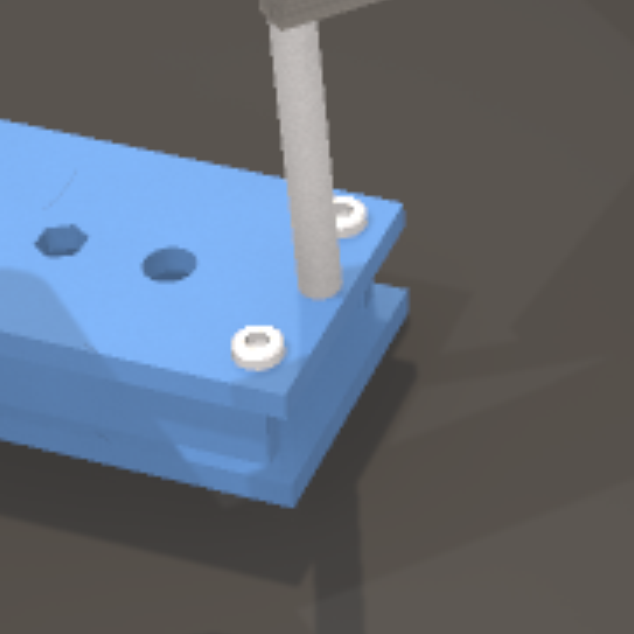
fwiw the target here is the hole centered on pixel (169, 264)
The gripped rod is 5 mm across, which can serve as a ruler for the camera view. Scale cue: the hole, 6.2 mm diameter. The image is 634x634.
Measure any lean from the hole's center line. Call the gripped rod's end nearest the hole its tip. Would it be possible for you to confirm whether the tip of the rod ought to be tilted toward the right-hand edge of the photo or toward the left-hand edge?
It ought to be tilted toward the left-hand edge.
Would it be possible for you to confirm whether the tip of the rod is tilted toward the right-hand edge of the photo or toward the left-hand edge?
It is tilted toward the right-hand edge.
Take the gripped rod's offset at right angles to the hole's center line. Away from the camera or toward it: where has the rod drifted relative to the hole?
Toward it
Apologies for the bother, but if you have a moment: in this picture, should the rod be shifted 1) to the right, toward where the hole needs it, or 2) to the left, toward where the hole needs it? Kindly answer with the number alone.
2
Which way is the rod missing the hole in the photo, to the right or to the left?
It's missing it to the right.
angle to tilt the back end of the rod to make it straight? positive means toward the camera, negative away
-5°
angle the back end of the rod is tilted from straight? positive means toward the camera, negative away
+5°
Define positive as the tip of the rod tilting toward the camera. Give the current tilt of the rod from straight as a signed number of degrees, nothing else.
-5
